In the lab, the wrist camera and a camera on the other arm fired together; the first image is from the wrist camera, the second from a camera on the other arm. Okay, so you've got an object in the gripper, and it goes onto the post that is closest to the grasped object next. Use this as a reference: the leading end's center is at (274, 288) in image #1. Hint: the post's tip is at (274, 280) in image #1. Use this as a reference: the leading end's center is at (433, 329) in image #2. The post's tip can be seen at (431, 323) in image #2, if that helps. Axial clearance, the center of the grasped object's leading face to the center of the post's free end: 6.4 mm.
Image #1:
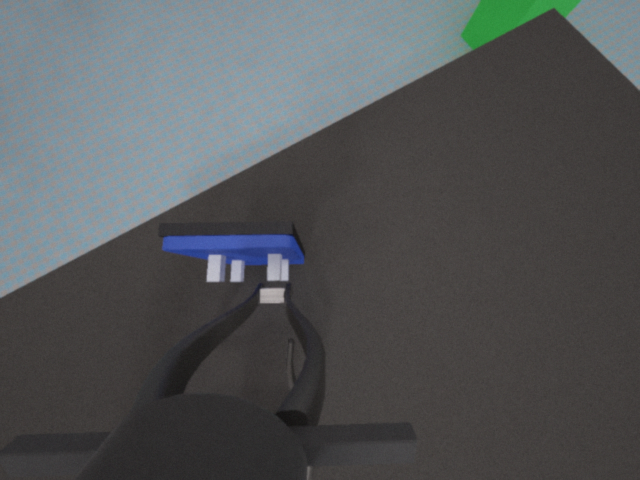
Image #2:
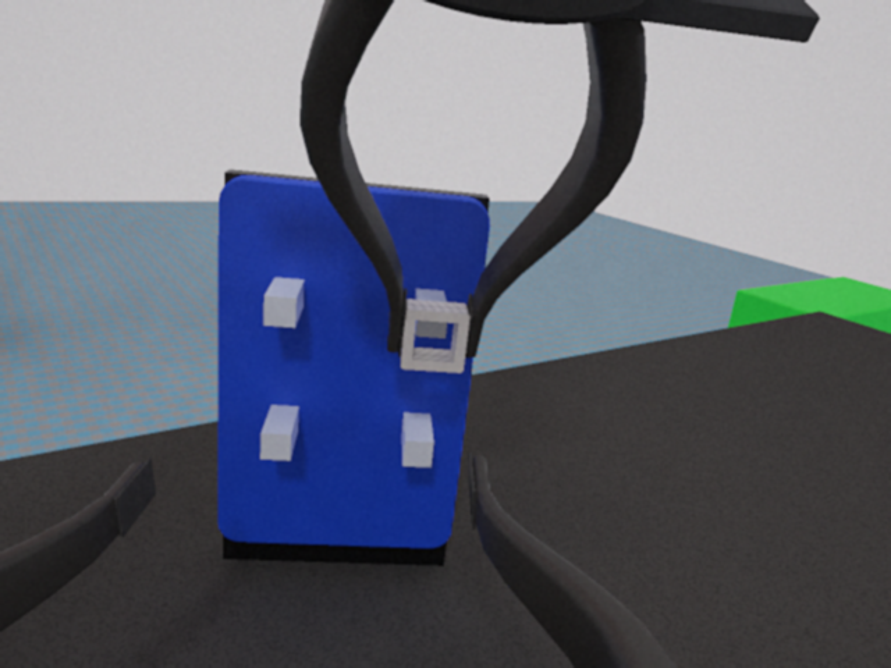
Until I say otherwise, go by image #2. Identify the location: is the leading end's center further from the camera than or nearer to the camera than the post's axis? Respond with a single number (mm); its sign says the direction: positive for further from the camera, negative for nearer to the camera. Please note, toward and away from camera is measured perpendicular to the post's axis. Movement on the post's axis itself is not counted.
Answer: 0
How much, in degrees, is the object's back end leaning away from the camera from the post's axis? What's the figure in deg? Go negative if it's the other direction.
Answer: 0
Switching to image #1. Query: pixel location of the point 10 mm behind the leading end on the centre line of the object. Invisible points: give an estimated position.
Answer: (274, 301)
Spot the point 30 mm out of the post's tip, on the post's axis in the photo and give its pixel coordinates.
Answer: (273, 319)
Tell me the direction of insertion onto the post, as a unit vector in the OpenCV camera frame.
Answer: [-0.02, -0.98, 0.19]
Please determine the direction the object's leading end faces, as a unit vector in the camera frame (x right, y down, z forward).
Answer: [-0.02, -0.98, 0.19]
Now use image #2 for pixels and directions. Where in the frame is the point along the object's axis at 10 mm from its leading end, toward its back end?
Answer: (435, 341)
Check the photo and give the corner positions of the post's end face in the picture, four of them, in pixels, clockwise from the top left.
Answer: (418, 307), (448, 309), (445, 338), (415, 336)
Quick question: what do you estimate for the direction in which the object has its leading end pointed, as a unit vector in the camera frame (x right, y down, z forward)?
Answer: [-0.09, -0.32, 0.94]
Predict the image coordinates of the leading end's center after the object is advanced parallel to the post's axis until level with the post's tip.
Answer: (431, 323)
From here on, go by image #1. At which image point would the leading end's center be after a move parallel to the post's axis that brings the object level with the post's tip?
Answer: (274, 280)
